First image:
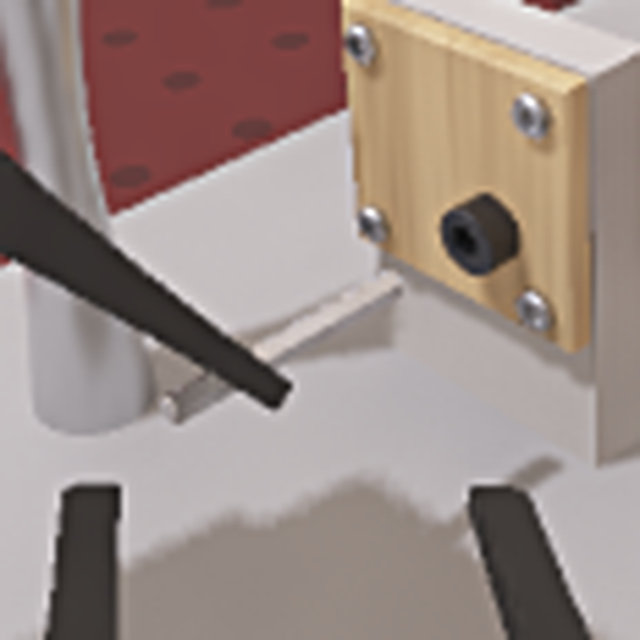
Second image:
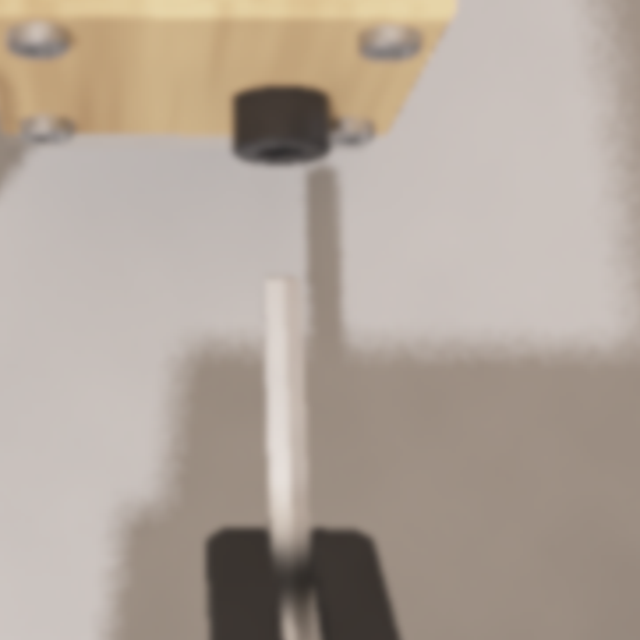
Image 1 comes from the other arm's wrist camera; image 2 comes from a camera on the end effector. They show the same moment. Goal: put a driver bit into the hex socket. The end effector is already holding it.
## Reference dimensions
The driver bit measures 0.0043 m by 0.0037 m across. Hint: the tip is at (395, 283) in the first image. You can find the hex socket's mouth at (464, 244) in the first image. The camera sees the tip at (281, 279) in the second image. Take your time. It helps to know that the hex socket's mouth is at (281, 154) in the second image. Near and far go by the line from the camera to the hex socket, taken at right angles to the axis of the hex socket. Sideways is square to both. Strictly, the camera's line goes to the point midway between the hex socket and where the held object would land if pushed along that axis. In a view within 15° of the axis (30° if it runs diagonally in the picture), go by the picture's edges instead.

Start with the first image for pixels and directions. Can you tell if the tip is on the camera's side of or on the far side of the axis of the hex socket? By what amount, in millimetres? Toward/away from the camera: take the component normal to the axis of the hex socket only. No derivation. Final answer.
0.3 mm to the far side
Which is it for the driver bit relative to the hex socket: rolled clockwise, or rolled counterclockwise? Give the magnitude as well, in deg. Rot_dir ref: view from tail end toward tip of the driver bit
Hard to tell from this view: probably between 6 degrees clockwise and 27 degrees counterclockwise. A closer look or another angle would help.
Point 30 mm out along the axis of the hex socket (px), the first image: (306, 334)
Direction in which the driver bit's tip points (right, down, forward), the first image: [0.80, -0.34, 0.50]
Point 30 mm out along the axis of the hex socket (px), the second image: (288, 441)
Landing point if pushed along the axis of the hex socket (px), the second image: (278, 154)
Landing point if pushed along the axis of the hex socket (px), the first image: (462, 244)
